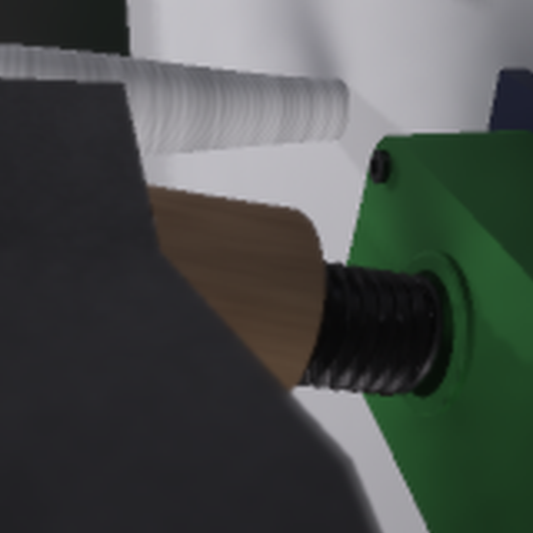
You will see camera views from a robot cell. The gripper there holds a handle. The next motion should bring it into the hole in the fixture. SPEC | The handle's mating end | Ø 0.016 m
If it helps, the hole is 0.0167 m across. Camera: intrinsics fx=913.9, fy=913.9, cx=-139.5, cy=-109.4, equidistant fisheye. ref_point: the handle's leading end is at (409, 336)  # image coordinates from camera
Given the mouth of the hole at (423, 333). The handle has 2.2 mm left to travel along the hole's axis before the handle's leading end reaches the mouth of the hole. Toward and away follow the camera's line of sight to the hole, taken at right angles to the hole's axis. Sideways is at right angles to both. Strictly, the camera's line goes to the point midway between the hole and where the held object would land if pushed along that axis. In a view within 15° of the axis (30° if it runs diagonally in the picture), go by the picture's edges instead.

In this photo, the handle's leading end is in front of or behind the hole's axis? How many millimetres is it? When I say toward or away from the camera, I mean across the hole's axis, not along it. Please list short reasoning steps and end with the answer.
Tip at (409, 336), hole at (423, 333)
Gap along the axis ≈ 2.2 mm
Pushed straight in, it lands at (423, 334)
Its miss has a component of 0.4 px toward the viewer
Scale that way ≈ 3.49 px/mm
Offset = 0.4 / 3.49 = 0.1 mm
Answer: In front, 0.1 mm
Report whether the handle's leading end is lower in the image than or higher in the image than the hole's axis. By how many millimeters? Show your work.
Tip at (409, 336), hole at (423, 333)
Gap along the axis ≈ 2.2 mm
Pushed straight in, it lands at (423, 334)
Its miss has a component of 0.9 px toward the bottom of the picture
Scale that way ≈ 7.69 px/mm
Offset = 0.9 / 7.69 = 0.1 mm
Answer: Lower, 0.1 mm
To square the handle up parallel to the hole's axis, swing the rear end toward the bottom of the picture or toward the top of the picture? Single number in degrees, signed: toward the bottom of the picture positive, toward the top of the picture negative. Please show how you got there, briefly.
Tip at (409, 336)
20 mm back along its center line: (278, 318)
If it were straight, that would be at (263, 345)
The difference has a component of 26.5 px toward the top of the picture
At about 8.13 px/mm, that's 26.5 / 8.13 = 3.3 mm
Its rear end leans asin(3.3 / 20) = 9° that way, so its tip points toward the bottom of the picture
Answer: 9
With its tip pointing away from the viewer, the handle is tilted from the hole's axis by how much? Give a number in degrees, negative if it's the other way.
10
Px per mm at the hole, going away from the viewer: 3.5
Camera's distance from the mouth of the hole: 12.7 cm
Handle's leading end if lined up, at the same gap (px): (408, 335)
